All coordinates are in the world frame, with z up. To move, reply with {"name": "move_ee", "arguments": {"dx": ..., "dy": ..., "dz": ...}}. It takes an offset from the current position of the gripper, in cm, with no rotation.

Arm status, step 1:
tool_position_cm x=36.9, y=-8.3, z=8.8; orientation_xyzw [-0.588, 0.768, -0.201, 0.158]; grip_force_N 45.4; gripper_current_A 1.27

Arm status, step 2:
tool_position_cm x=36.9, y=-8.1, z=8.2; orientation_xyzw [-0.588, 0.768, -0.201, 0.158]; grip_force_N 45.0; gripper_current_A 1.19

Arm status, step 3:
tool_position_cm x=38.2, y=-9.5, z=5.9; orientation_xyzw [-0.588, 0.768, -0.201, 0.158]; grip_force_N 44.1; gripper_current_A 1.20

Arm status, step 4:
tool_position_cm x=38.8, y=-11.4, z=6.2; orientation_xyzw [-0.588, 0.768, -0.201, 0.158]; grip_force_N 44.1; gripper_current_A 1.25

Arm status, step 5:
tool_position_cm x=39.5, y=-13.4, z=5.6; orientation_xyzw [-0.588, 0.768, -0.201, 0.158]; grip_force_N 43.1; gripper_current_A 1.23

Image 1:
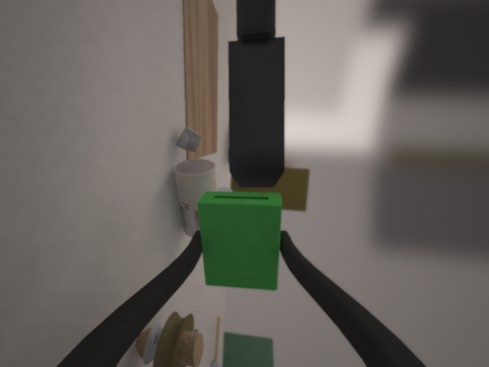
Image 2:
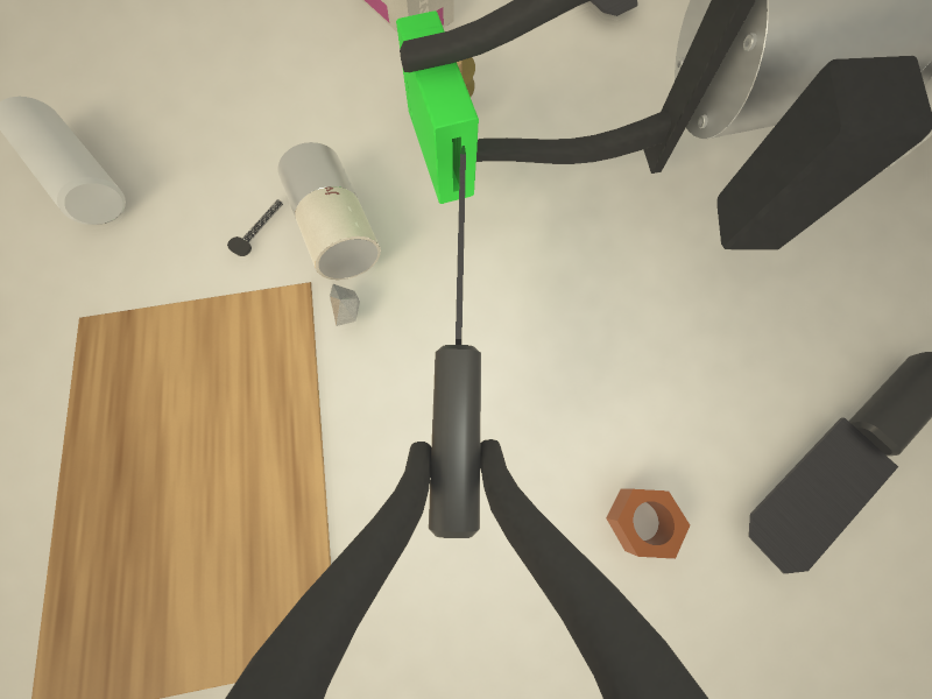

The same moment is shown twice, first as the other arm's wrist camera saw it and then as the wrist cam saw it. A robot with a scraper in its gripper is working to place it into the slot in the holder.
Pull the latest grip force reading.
43.1 N
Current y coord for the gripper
-13.4 cm
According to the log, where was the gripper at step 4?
x=38.8, y=-11.4, z=6.2
